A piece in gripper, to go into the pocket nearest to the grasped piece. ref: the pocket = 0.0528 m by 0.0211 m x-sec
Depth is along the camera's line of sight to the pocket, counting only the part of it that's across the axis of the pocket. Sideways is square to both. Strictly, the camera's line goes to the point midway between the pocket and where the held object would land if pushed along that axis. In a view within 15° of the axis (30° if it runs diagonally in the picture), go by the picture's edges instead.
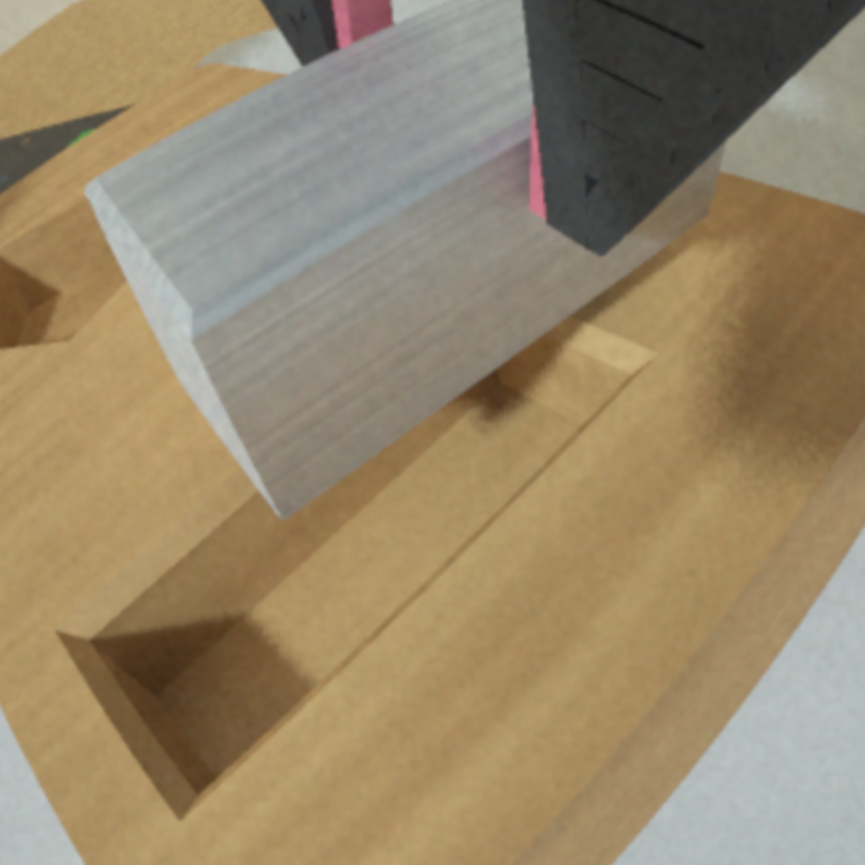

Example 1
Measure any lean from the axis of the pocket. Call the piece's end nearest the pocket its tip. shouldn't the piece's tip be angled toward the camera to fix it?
yes
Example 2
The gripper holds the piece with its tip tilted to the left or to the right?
The tip is tilted to the left.
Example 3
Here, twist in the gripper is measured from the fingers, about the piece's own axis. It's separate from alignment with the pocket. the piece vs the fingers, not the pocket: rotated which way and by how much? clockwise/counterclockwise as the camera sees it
clockwise, 7°
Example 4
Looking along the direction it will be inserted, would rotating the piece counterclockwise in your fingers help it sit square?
Yes
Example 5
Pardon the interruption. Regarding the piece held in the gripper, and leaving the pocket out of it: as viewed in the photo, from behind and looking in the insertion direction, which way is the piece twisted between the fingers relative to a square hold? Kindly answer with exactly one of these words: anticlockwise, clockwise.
clockwise
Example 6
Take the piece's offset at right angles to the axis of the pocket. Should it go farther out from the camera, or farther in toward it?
Farther in toward the camera, 8.2 mm.
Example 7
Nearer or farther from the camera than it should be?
farther
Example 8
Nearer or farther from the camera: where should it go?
nearer
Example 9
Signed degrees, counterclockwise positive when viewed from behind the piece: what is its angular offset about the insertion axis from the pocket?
-7
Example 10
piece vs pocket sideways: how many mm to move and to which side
16.3 mm, left
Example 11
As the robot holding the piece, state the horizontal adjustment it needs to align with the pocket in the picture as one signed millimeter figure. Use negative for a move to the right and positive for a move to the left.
+16.3 mm
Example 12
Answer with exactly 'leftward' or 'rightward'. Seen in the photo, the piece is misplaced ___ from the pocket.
rightward
